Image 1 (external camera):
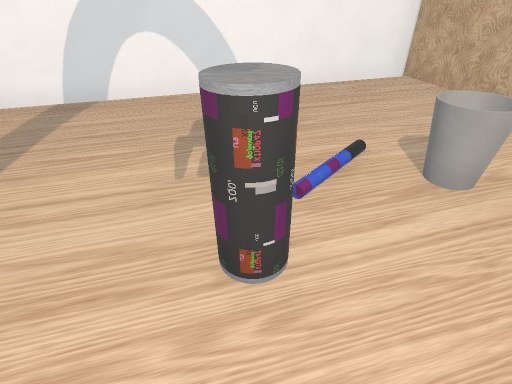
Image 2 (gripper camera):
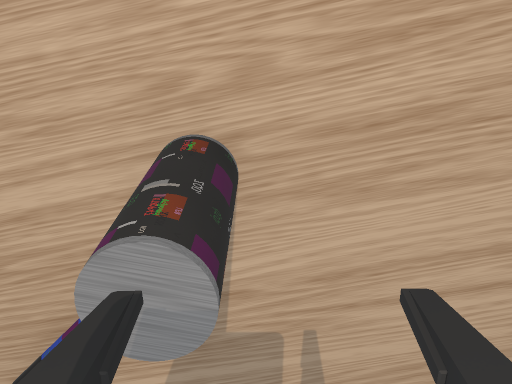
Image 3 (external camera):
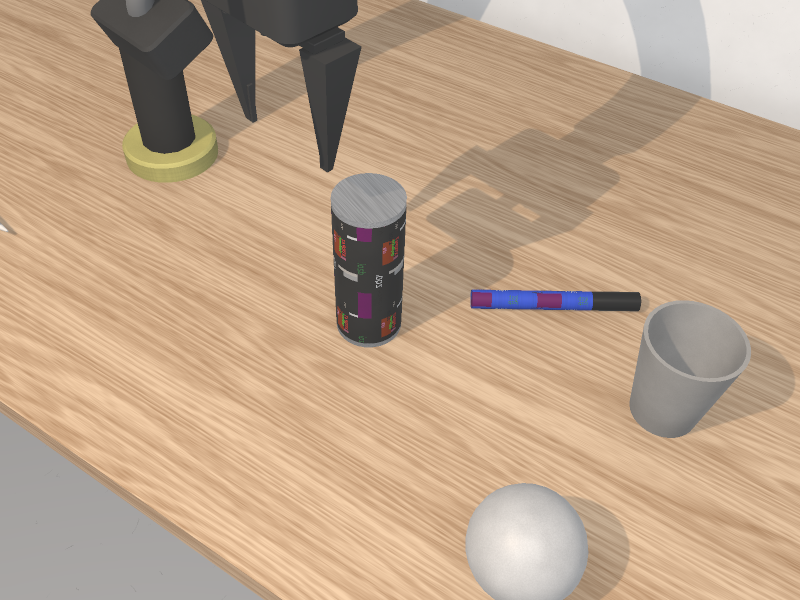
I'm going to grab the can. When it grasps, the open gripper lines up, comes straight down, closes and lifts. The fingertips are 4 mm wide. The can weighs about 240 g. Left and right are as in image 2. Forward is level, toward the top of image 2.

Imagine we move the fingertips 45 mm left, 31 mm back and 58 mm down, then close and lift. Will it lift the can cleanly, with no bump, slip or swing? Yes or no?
Yes
